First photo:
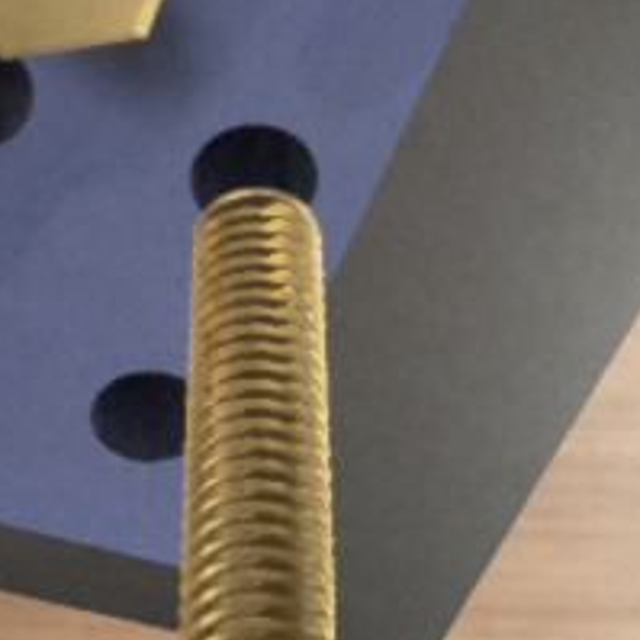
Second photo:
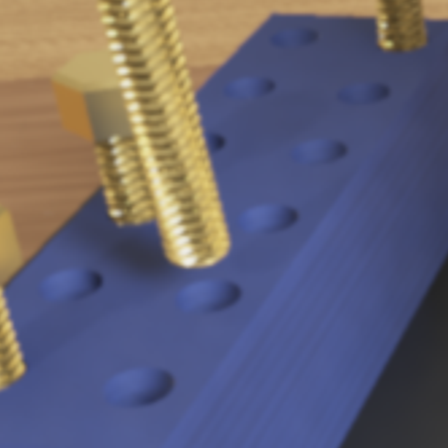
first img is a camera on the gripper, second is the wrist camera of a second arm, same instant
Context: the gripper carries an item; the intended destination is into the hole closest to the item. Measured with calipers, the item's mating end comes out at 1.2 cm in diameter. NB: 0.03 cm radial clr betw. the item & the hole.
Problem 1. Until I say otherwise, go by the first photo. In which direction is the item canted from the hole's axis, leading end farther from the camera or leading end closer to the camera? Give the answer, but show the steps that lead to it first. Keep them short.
If it were straight, the item would be seen about 34° from end-on
It's seen about 41° from end-on
Its rear end leans 41 - 34 = 7° farther from the camera, so its leading end points closer to the camera
=> closer
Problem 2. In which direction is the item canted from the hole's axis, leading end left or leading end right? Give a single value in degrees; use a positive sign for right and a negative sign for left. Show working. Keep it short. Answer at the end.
Leading end at (257, 232)
30 mm back along its center line: (257, 472)
If it were straight, that would be at (269, 440)
The difference has a component of 14.2 px left
At about 12.41 px/mm, that's 14.2 / 12.41 = 1.1 mm
Its rear end leans asin(1.1 / 30) = 2° that way, so its leading end points right
=> 2
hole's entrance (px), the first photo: (254, 179)
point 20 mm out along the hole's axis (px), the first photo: (261, 299)
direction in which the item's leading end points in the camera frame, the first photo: [-0.03, -0.66, 0.75]
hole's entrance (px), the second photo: (208, 296)
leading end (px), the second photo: (199, 250)
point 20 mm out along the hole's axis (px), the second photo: (188, 199)
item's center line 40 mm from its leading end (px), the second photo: (146, 51)
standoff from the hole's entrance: 9.6 mm
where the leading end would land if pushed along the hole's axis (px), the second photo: (208, 295)
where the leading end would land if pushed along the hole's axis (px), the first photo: (254, 177)
